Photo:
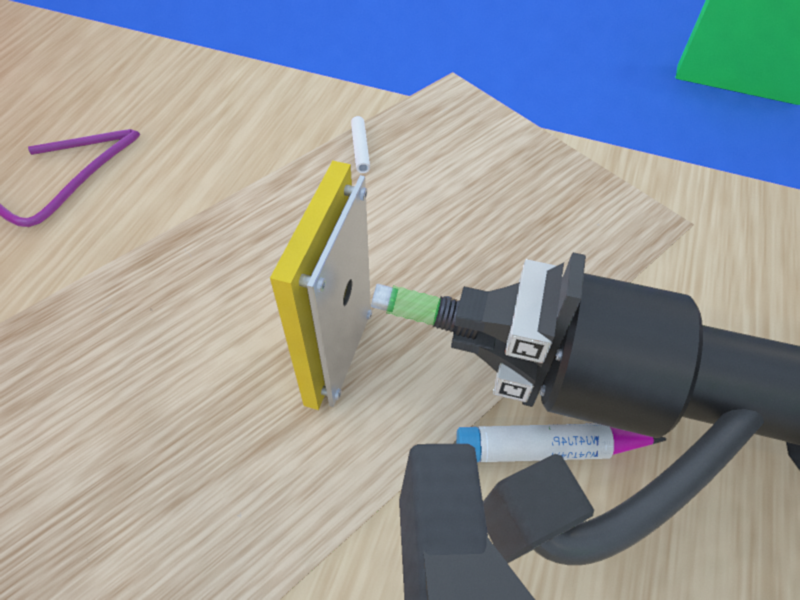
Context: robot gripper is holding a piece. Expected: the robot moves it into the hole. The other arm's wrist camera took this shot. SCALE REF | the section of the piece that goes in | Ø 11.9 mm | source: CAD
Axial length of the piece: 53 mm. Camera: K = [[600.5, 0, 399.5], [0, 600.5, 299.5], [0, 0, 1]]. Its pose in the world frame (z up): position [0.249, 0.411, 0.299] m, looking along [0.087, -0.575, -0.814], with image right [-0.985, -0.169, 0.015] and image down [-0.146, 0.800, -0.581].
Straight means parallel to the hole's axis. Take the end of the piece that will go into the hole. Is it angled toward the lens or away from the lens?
Toward the lens
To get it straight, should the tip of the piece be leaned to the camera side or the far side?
Lean it 9.1° to the far side.
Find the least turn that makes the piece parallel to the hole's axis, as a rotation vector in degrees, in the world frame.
[1, 8, -5]
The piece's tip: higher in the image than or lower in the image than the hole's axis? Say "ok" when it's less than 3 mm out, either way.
ok
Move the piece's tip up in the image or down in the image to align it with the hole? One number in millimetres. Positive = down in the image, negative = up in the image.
1.9
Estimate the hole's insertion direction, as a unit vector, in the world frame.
[0.99, -0.12, 0.00]
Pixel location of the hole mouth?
(347,292)
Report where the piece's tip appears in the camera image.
(373,295)
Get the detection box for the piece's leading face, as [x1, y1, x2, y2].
[370, 283, 376, 306]
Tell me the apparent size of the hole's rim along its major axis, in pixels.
25
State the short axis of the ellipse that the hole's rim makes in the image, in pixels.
6
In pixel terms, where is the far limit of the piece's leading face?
(374,295)
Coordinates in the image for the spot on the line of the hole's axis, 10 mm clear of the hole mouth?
(367,297)
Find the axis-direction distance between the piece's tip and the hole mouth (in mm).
12.6
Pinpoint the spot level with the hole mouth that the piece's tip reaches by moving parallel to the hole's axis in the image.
(349,289)
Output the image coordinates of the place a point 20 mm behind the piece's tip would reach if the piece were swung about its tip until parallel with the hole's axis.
(413,305)
